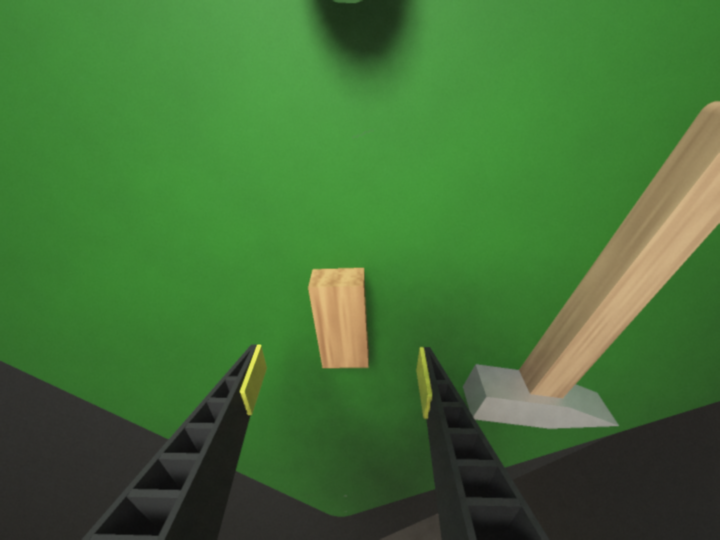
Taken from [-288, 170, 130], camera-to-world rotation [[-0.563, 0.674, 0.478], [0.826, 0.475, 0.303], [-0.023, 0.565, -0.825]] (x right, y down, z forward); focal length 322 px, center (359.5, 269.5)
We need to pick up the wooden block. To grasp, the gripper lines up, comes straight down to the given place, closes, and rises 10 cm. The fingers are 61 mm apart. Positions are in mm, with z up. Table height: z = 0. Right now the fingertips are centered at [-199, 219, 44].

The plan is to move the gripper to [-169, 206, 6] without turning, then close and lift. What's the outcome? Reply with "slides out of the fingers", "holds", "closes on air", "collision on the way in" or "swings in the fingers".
collision on the way in

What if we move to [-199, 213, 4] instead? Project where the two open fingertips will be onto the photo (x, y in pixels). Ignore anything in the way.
[275, 287] and [398, 289]

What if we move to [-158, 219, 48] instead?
[223, 413] and [359, 415]

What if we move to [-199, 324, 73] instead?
[473, 507] and [619, 511]

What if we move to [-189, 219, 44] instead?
[253, 370] and [401, 372]

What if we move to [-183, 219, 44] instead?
[248, 377] and [392, 380]
